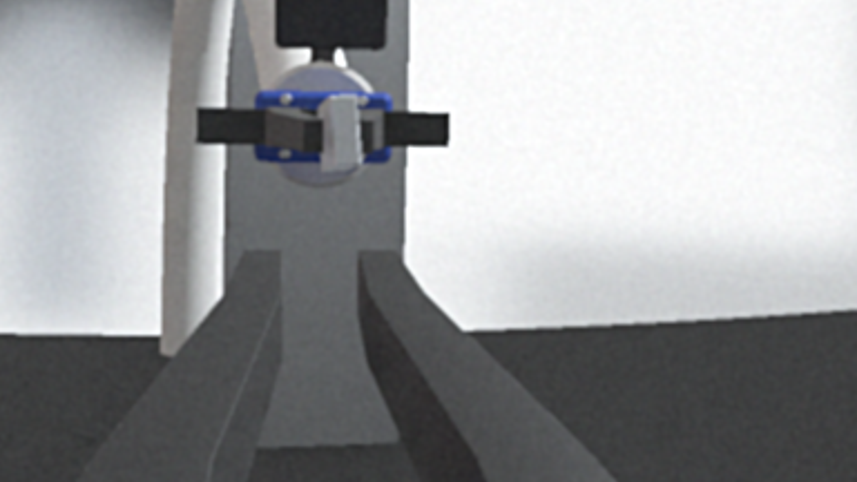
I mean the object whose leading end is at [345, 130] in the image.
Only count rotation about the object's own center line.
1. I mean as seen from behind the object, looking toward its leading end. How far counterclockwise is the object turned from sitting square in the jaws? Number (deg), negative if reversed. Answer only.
-5
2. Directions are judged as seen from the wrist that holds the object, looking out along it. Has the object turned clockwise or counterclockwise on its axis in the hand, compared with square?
Clockwise
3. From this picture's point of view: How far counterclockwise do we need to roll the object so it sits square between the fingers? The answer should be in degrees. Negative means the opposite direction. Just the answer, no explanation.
-5
